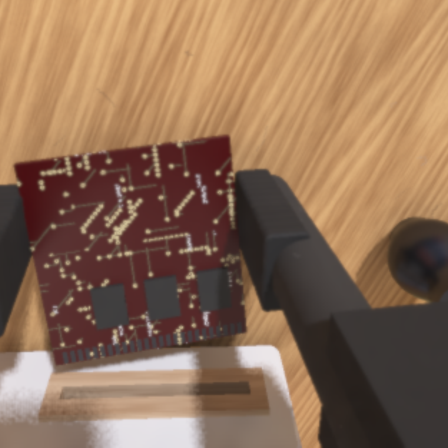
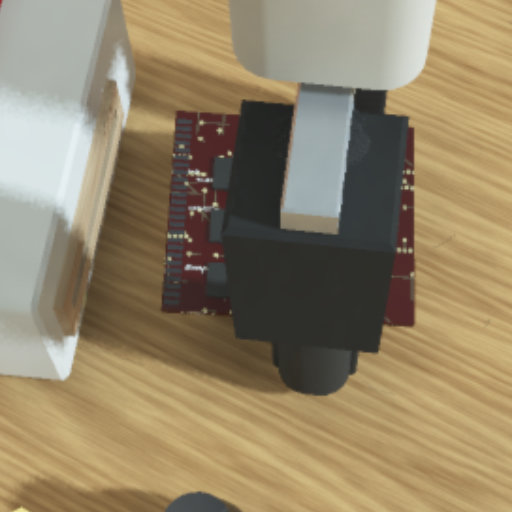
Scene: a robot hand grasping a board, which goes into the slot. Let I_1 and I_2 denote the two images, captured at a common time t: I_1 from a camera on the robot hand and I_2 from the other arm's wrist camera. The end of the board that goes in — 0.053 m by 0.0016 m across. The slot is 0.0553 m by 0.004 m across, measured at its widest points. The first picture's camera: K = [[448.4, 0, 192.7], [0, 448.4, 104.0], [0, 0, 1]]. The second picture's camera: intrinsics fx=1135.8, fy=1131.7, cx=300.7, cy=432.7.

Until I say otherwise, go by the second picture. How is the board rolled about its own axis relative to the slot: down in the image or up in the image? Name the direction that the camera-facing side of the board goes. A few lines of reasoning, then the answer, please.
Across its leading end, its midline runs from [161, 308] to [175, 114]
Matched to the slot, that would run from [161, 303] to [176, 120]
So it's rolled about 5° down in the image
Final answer: down
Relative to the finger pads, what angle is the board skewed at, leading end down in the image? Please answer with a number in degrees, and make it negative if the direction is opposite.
5
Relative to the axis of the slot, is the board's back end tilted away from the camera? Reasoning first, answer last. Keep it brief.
If it were straight, the board would be seen about 79° from end-on
It's seen about 87° from end-on
Its back end leans 87 - 79 = 8° away from the camera, so its leading end points towards the camera
Final answer: yes
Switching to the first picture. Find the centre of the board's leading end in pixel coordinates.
[153, 347]
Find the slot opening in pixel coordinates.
[155, 390]
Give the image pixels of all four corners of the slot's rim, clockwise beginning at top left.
[62, 386], [248, 381], [250, 393], [59, 399]
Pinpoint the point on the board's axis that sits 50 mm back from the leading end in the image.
[128, 180]
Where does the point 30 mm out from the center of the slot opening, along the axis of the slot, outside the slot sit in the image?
[151, 309]
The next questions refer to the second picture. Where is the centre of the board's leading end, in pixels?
[168, 208]
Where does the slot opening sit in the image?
[96, 205]
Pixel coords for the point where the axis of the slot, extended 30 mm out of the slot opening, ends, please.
[220, 216]
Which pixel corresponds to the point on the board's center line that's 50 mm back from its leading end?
[379, 222]
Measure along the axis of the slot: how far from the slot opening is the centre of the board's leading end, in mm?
17.7 mm
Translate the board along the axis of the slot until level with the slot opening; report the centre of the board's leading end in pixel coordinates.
[95, 202]
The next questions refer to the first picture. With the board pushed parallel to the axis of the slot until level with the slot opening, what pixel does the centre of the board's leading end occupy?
[155, 394]
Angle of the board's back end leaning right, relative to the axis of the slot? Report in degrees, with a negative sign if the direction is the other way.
-5
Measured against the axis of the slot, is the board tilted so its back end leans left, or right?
left
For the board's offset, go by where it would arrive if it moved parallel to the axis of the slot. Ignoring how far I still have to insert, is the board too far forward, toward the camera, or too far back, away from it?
It's too far forward.
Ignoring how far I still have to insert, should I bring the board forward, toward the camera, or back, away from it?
I should bring it back.
